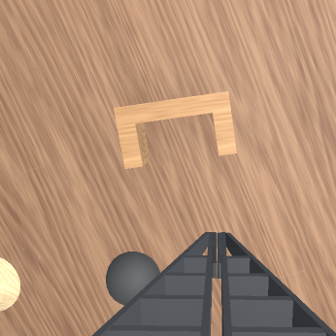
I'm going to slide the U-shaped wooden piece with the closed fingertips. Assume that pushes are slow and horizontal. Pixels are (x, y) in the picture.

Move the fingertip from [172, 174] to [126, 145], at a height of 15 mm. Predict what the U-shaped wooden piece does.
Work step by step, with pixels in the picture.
In the picture, it goes mostly left.
The center of mass is at [176, 121].
The push's line passes below the center of mass.
Pushing left, below the center of mass, turns it clockwise.
Answer: It slides, and turns clockwise by about 25° (seen from above).
